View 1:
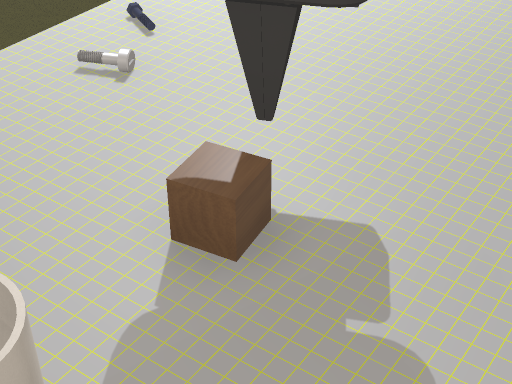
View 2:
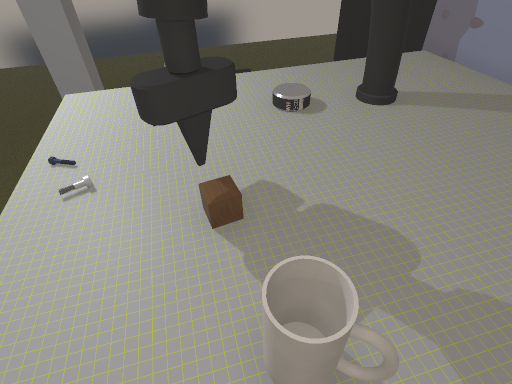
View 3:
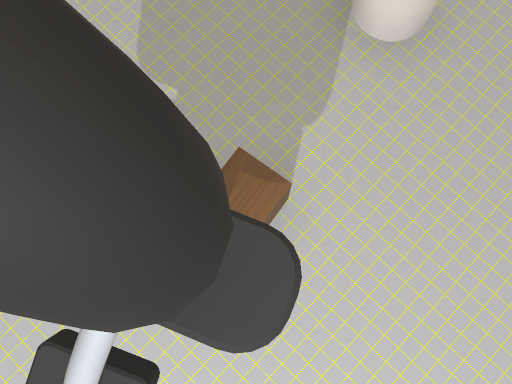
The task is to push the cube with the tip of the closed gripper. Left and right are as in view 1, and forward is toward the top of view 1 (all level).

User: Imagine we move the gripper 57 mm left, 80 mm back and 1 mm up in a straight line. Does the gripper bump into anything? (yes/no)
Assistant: yes
